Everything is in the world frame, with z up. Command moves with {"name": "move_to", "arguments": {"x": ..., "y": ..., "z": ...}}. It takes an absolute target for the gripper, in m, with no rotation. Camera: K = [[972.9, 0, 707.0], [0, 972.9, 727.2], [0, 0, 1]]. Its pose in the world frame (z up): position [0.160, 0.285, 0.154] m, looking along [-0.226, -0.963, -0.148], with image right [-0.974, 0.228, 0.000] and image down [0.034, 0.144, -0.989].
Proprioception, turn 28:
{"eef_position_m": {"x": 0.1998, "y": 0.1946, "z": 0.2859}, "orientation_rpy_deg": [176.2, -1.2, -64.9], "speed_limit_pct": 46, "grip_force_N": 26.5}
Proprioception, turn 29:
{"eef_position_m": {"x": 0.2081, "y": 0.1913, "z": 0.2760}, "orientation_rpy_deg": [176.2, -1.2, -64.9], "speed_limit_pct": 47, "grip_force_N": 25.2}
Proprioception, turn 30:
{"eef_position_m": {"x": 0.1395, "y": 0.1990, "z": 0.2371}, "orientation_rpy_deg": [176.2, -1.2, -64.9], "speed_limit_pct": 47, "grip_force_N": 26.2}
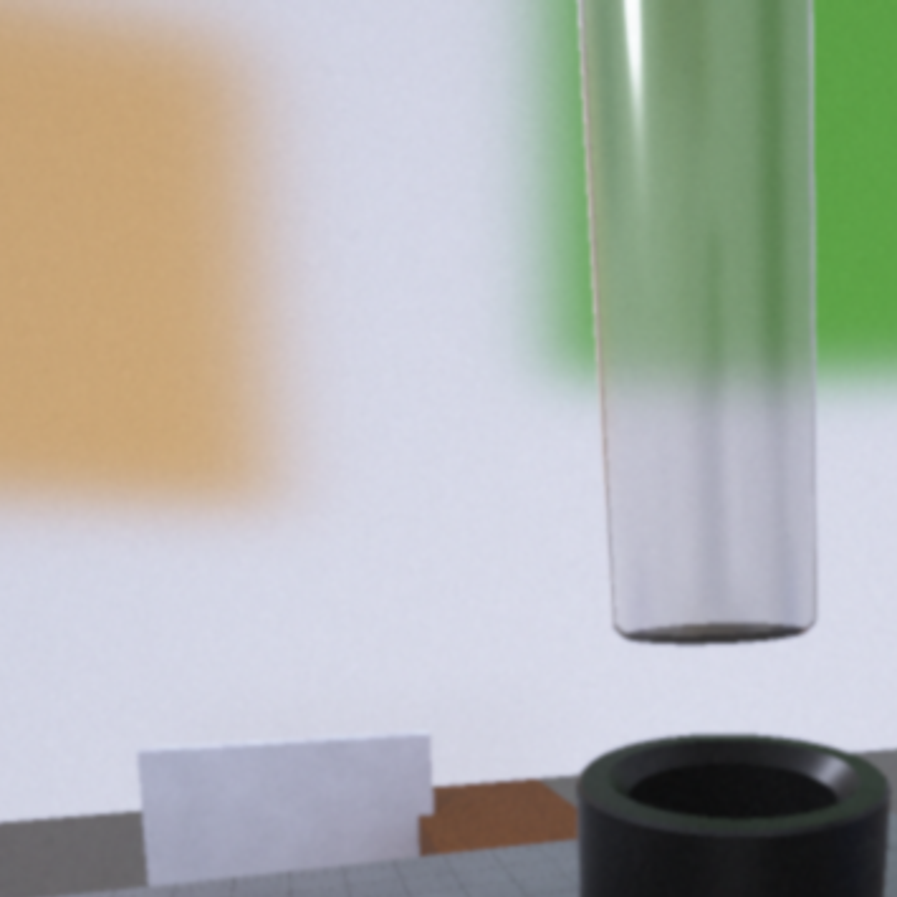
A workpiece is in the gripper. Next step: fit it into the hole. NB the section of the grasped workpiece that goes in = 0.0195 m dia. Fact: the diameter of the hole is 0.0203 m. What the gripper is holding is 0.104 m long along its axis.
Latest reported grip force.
26.2 N
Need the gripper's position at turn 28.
{"x": 0.1998, "y": 0.1946, "z": 0.2859}
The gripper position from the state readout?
{"x": 0.1395, "y": 0.1990, "z": 0.2371}
